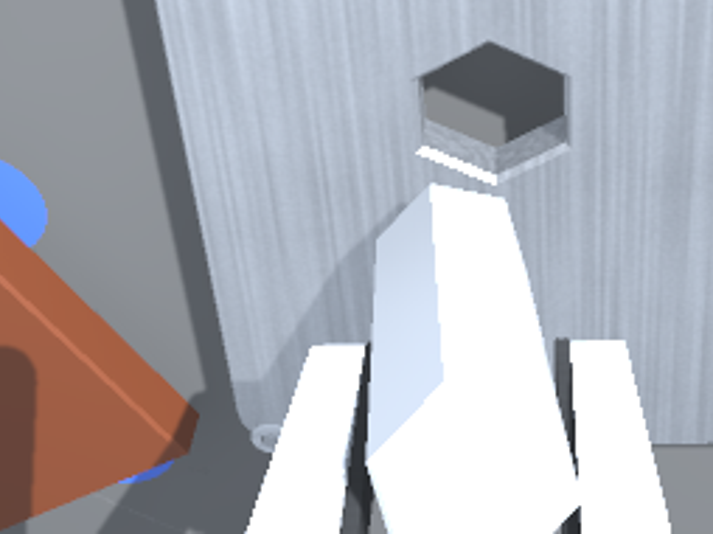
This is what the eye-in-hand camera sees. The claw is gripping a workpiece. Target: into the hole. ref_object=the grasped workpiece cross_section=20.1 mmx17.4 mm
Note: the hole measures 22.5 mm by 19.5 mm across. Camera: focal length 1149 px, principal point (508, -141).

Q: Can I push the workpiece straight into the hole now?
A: No. Swing the workpiece's back end 5 deg left and 21 deg away from the camera, pivoting on its tip. Twist it 13 deg clockwise, as seen from its back end. Move the workpiece 4.6 mm right and 14.0 mm toward the camera. Then slide it straight in.
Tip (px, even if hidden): (451, 252)
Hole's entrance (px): (492, 115)
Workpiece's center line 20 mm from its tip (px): (459, 328)
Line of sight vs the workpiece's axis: 24 deg
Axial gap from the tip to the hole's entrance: 10.8 mm
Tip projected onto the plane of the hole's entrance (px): (455, 193)
